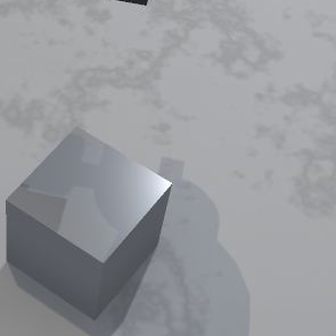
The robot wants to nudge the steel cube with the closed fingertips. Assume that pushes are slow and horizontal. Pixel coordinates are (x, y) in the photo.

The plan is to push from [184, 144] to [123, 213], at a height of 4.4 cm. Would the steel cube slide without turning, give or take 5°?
No.
